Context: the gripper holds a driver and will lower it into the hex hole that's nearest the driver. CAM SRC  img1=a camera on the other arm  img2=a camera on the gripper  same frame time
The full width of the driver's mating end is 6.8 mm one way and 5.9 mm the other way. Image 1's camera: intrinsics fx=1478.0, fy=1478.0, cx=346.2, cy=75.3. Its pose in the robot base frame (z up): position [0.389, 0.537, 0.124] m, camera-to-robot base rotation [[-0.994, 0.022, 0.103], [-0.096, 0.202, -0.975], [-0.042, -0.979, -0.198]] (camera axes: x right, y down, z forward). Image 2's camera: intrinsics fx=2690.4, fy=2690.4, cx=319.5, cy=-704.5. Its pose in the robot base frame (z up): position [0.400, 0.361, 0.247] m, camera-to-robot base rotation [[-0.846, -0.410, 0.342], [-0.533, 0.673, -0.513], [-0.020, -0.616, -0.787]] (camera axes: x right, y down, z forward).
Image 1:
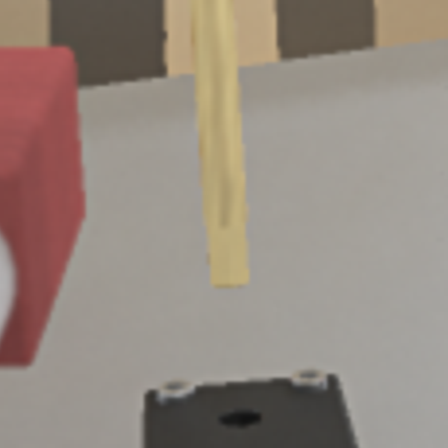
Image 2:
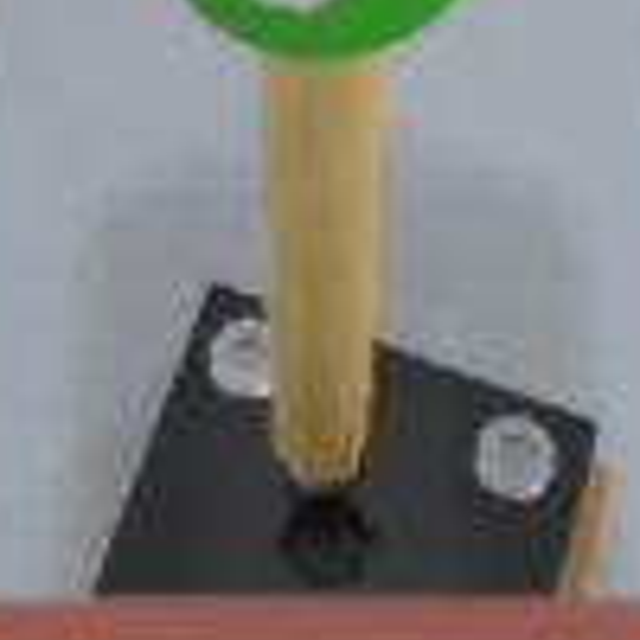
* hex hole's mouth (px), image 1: (240, 417)
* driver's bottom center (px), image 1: (229, 283)
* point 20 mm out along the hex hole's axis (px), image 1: (233, 299)
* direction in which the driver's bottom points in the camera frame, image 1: [0.05, 0.99, 0.13]
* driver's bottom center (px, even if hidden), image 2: (320, 441)
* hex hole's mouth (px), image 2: (325, 538)
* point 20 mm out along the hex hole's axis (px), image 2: (320, 467)
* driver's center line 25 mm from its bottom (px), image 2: (320, 305)
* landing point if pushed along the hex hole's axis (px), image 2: (325, 522)
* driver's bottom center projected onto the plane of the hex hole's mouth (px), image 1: (237, 414)
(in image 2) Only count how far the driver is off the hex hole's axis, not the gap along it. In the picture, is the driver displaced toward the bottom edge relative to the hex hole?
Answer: No
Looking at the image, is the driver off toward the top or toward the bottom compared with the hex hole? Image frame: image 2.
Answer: It's off toward the top of the image.
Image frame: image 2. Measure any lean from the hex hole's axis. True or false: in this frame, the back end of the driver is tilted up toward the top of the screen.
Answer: True
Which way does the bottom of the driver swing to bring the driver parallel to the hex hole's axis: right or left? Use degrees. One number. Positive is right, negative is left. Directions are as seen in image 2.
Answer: 1
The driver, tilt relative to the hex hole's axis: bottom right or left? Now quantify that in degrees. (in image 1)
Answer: 0°
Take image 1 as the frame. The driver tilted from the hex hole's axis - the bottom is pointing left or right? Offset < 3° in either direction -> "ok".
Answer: ok
